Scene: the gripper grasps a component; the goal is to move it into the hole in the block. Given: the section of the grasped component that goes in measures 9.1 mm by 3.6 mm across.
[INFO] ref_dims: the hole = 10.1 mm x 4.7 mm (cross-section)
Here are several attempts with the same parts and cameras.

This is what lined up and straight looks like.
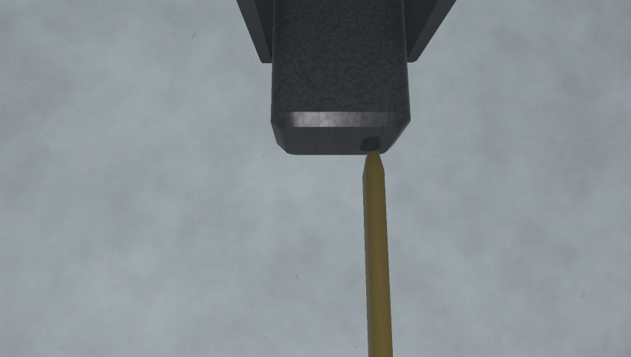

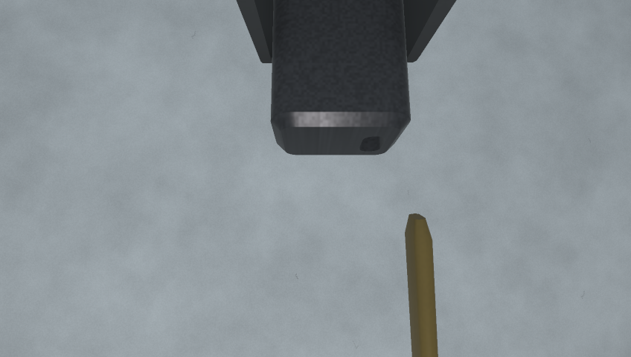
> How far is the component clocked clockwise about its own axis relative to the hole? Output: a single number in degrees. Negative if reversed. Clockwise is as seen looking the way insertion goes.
1.2
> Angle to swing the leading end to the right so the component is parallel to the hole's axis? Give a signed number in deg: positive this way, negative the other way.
0.5
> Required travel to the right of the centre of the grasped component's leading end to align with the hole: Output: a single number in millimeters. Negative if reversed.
-8.3
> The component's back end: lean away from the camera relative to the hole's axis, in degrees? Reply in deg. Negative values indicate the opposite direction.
19.9
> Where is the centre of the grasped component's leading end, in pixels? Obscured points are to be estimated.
(416, 216)
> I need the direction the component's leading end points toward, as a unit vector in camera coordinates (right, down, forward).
[-0.09, -0.99, -0.12]

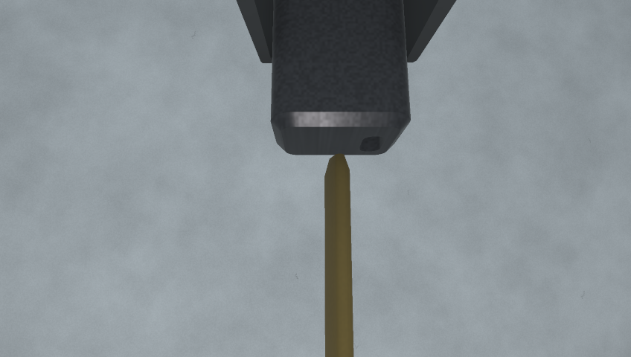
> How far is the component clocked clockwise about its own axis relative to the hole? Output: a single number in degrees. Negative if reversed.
20.1
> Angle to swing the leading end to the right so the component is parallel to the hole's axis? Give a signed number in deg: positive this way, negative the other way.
-0.2
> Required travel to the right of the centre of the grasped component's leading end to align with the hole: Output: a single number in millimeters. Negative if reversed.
7.8
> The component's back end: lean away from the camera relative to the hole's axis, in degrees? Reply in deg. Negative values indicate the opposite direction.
-2.2
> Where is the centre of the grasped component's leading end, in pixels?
(336, 157)
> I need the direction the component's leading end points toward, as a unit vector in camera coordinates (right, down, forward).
[0.00, -0.97, 0.25]

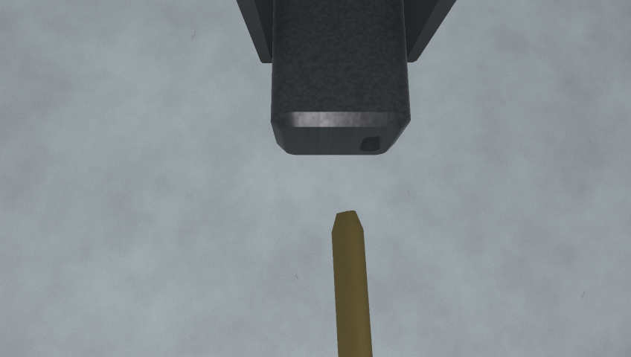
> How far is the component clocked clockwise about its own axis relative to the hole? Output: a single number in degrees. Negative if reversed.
30.0
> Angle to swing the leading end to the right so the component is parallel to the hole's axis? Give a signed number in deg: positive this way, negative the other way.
2.3
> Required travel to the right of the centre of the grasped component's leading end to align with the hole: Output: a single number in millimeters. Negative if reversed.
5.9
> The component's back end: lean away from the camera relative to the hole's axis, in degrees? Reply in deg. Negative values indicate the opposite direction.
0.3
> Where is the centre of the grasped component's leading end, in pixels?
(345, 212)
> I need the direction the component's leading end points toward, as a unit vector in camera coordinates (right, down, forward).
[-0.04, -0.98, 0.22]

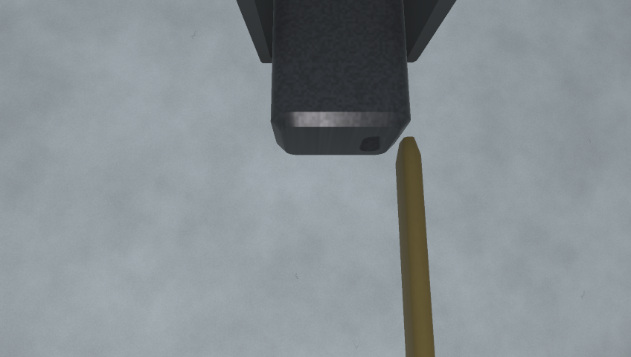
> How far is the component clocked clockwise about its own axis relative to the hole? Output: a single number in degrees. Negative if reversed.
0.2
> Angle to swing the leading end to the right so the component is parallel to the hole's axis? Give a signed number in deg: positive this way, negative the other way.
0.0
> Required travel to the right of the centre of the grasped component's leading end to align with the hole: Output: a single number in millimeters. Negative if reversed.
-7.1
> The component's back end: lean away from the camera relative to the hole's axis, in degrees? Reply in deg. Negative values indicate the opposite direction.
0.0
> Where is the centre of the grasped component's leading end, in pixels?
(406, 140)
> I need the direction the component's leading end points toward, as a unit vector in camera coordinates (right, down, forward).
[0.00, -0.98, 0.22]

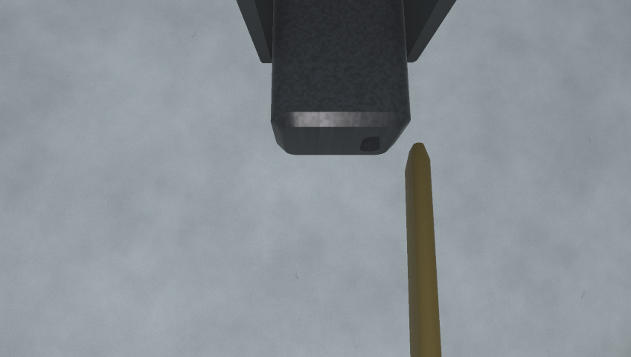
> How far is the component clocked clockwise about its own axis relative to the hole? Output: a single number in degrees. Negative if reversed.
0.0
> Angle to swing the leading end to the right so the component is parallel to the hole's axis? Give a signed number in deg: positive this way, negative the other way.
-1.7
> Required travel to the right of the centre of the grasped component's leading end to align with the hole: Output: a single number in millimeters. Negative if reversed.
-9.1
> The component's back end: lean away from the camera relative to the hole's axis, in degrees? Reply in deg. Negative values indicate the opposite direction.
-9.8
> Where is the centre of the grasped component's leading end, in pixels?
(416, 148)
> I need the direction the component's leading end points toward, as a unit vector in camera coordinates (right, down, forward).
[0.06, -0.93, 0.37]

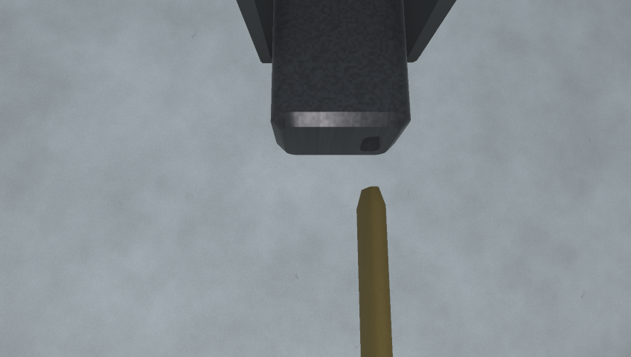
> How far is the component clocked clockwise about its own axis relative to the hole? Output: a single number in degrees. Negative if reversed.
17.8
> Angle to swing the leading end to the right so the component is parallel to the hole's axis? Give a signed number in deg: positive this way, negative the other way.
0.0
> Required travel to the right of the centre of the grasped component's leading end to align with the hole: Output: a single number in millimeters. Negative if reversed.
0.7
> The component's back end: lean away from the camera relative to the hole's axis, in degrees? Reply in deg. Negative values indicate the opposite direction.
0.0
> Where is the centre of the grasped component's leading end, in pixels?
(369, 188)
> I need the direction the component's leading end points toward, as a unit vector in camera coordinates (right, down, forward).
[0.00, -0.98, 0.22]

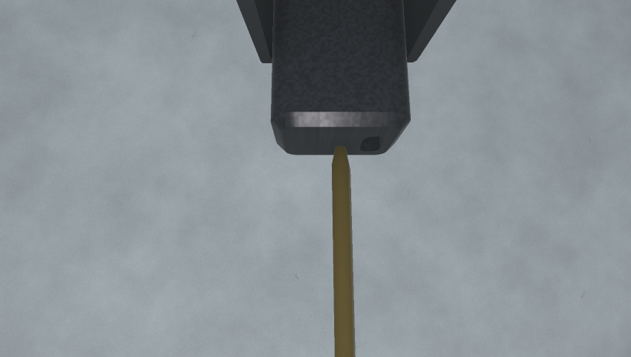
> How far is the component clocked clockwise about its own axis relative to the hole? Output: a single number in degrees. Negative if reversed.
-9.9
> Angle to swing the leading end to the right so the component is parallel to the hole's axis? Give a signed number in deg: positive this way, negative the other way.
0.1
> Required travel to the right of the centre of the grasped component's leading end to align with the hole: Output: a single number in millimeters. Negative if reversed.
6.6
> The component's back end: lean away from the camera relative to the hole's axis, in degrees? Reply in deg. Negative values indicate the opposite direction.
0.1
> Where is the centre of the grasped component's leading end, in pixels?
(341, 149)
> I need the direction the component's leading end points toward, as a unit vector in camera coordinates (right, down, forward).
[-0.01, -0.98, 0.21]
